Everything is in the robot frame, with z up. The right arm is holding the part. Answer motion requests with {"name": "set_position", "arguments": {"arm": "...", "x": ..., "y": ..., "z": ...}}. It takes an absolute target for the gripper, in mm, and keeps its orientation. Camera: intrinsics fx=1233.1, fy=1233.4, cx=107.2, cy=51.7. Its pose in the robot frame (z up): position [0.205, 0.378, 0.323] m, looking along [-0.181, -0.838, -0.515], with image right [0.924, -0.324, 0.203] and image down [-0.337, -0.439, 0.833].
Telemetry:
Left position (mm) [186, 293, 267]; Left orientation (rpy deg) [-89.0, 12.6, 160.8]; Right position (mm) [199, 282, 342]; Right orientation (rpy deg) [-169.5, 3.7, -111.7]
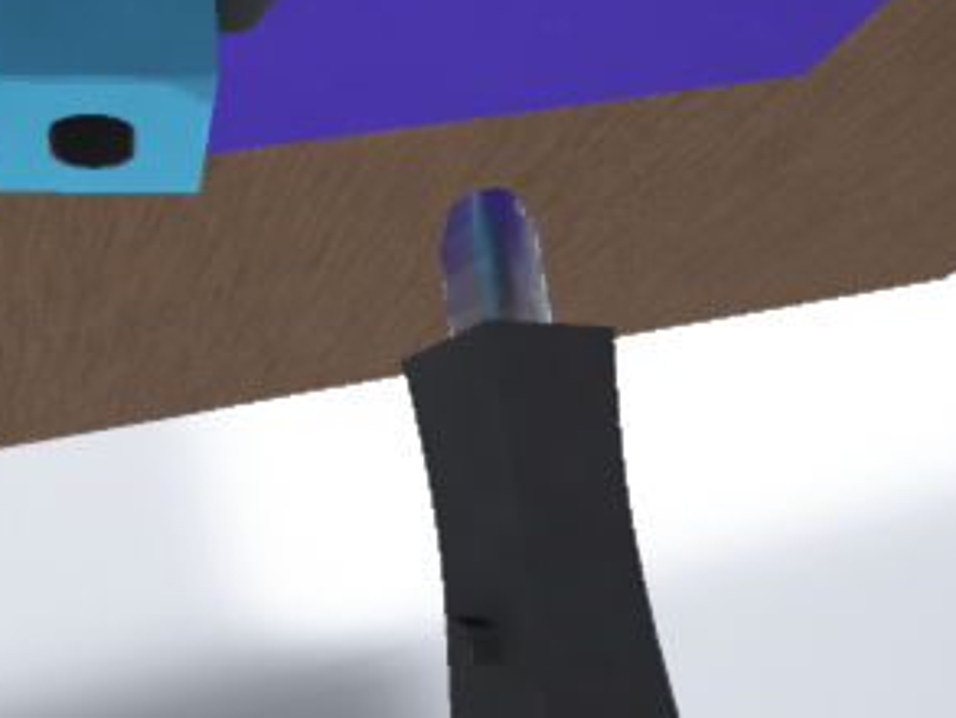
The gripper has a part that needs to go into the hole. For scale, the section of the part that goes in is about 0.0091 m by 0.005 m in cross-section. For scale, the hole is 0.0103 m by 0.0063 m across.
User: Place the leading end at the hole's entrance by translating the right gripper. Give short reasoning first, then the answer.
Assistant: Now at [199, 282, 342]
Move by [-26, 12, -10]
x: 199 - 26 = 173
y: 282 + 12 = 294
z: 342 - 10 = 332
=> {"name": "set_position", "arguments": {"arm": "right", "x": 173, "y": 294, "z": 332}}

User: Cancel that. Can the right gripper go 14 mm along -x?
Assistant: {"name": "set_position", "arguments": {"arm": "right", "x": 185, "y": 282, "z": 342}}
